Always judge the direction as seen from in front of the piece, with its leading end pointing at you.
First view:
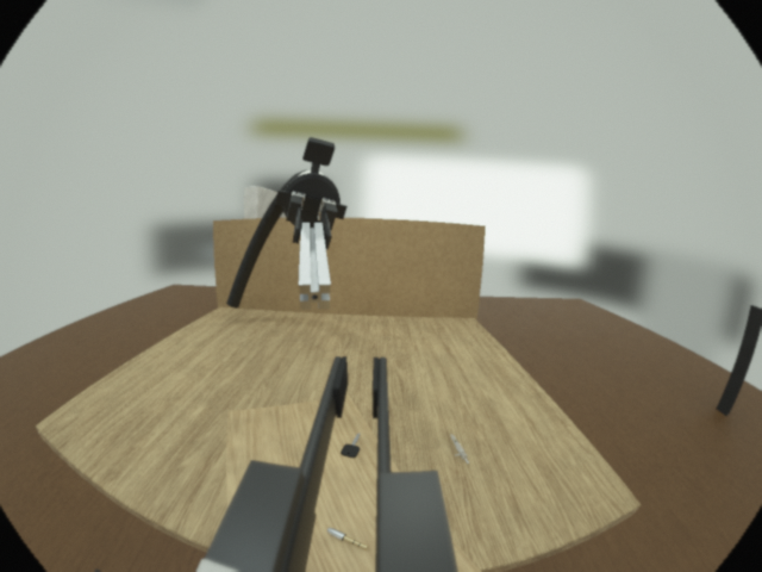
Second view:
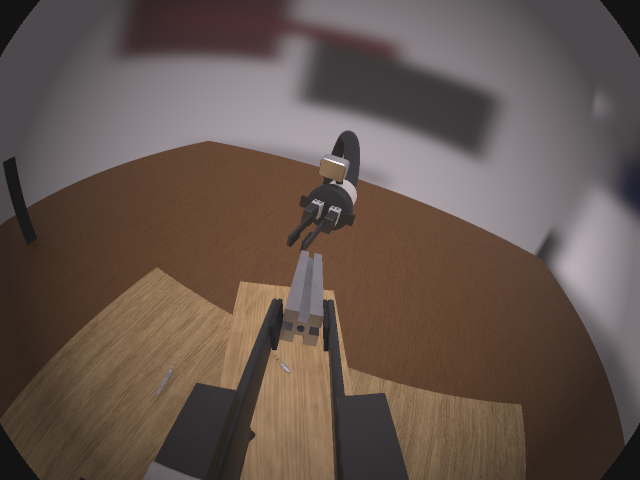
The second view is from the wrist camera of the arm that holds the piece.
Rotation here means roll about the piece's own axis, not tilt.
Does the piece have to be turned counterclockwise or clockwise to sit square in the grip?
Clockwise
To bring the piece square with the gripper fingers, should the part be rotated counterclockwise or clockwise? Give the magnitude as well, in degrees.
Clockwise, 13°
